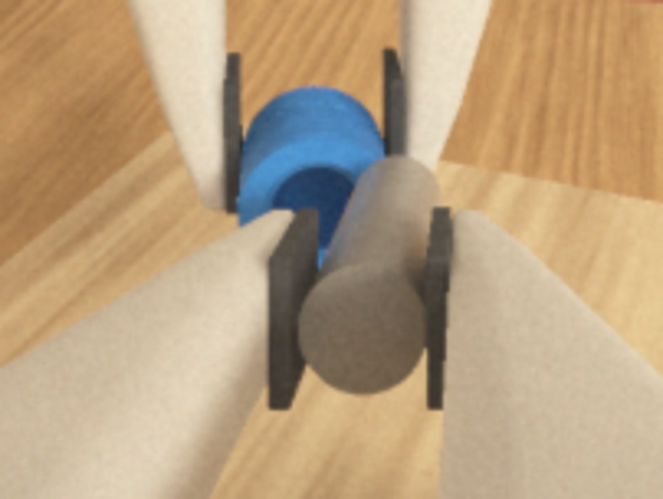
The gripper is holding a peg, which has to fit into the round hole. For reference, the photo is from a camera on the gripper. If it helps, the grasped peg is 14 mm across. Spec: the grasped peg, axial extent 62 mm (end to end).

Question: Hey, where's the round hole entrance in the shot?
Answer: (316, 212)
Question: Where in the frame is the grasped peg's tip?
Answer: (397, 200)
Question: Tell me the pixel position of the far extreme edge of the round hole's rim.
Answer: (322, 253)
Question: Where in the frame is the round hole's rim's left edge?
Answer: (271, 220)
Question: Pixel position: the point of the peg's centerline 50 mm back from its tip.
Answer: (372, 296)
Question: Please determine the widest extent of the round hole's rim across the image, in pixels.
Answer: 91 px
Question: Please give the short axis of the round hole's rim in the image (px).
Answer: 82 px
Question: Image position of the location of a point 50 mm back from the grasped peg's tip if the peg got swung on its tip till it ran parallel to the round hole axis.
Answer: (436, 388)
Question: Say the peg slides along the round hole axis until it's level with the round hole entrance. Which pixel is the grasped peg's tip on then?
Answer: (396, 194)
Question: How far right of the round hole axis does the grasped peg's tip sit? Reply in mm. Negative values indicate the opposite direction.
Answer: 13
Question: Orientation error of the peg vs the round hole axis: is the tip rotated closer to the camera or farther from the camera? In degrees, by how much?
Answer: farther, 14 deg
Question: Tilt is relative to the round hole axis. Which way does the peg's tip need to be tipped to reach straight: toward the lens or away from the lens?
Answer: Toward the lens, by 14°.
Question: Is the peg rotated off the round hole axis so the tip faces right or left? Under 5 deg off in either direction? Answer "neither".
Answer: right
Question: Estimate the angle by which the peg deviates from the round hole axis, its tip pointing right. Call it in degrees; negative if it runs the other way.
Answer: 7
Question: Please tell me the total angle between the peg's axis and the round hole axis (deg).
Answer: 16 deg
